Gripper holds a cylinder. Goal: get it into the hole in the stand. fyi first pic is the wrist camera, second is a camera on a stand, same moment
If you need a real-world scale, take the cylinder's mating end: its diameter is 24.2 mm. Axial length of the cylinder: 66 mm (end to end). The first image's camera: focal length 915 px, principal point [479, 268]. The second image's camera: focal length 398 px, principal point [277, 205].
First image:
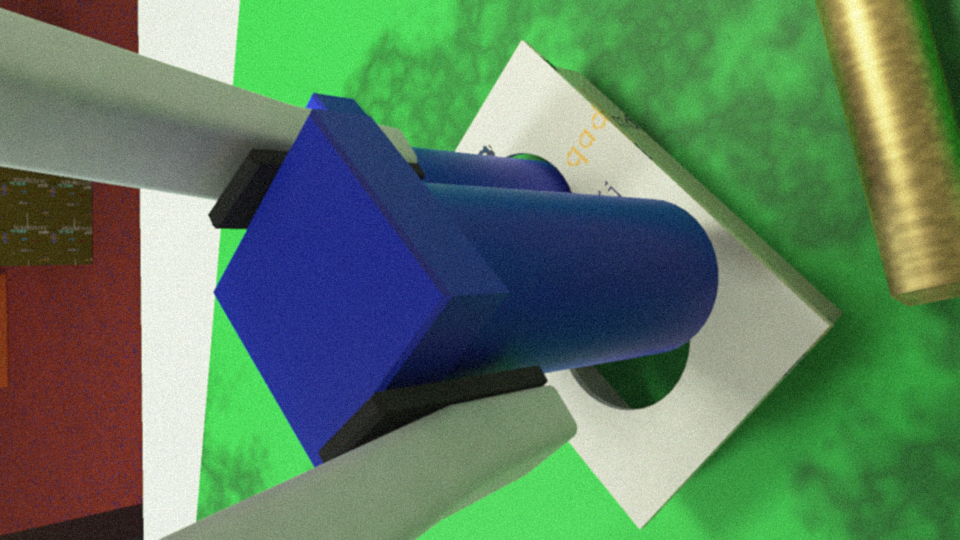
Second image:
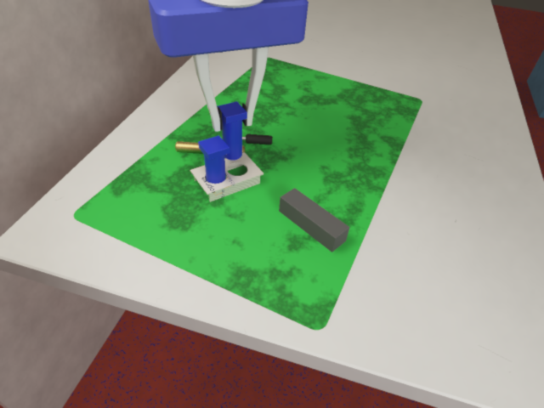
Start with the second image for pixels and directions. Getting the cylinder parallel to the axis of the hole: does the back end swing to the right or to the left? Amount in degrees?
0°
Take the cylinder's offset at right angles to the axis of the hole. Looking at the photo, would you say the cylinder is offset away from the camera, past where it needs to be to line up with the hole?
Yes
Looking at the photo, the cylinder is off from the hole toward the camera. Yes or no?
No
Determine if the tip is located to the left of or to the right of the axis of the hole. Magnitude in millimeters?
left, 5.7 mm
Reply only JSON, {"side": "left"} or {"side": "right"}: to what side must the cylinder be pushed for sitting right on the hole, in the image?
{"side": "right"}
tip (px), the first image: [647, 276]
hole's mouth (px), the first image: [621, 334]
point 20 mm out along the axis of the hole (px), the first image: [553, 343]
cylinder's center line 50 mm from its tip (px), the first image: [421, 288]
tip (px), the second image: [232, 154]
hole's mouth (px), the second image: [237, 169]
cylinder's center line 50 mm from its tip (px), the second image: [232, 120]
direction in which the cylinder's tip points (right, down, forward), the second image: [-0.06, 0.71, 0.70]
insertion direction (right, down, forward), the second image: [-0.06, 0.71, 0.70]
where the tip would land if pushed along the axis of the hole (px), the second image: [232, 161]
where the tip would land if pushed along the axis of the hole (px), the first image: [684, 274]
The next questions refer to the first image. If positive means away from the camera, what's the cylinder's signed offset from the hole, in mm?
-13.5 mm
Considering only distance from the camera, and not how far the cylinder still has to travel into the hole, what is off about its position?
It is too close to the camera
